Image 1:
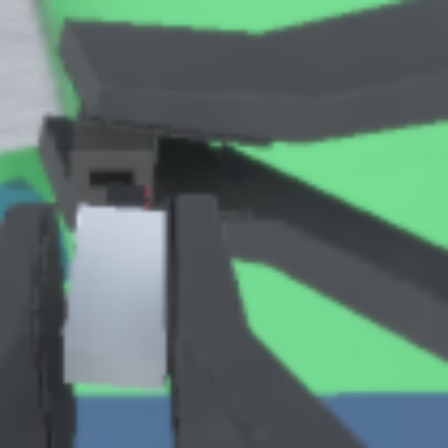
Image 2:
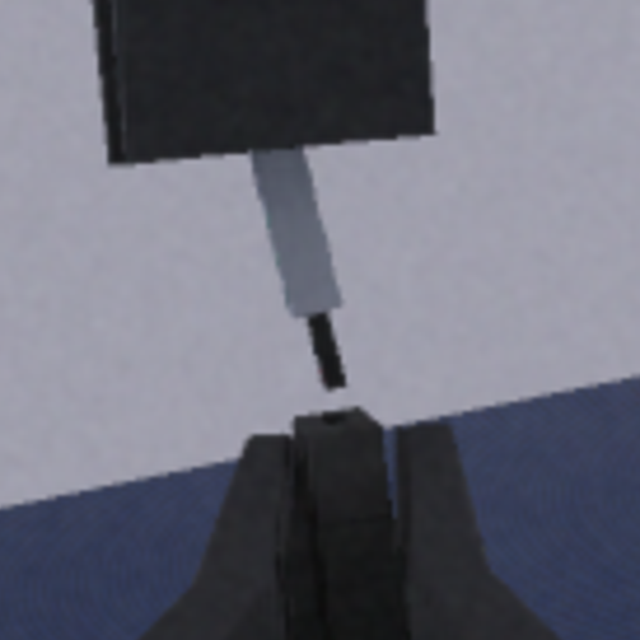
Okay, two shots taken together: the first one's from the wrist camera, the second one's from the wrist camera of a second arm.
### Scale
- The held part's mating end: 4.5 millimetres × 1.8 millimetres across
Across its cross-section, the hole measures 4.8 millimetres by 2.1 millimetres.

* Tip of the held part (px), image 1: (128, 191)
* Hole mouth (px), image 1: (112, 179)
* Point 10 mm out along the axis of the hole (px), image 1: (108, 220)
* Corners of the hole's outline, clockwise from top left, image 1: (90, 170), (134, 171), (134, 188), (90, 187)
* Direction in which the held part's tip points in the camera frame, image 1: [0.02, -0.54, 0.84]
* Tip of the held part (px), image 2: (334, 385)
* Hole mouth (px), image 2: (334, 418)
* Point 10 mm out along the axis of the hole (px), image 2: (319, 299)
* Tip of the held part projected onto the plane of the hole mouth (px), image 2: (339, 422)
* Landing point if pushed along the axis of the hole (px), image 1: (128, 178)
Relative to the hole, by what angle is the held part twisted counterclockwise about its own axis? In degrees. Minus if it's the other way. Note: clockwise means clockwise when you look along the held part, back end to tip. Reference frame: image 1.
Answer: -3.6
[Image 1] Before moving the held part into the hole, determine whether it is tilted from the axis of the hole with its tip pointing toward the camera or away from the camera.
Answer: Toward
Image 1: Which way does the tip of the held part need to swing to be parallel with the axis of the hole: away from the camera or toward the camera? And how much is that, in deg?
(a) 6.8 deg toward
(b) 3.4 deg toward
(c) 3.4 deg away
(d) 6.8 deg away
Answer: d
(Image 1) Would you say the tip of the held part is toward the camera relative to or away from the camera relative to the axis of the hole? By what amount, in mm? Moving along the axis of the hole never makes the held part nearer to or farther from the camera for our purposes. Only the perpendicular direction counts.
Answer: 0 mm
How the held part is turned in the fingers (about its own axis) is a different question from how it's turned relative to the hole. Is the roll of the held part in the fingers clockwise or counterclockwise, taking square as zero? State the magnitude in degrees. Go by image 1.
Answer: Clockwise, 7.7 deg
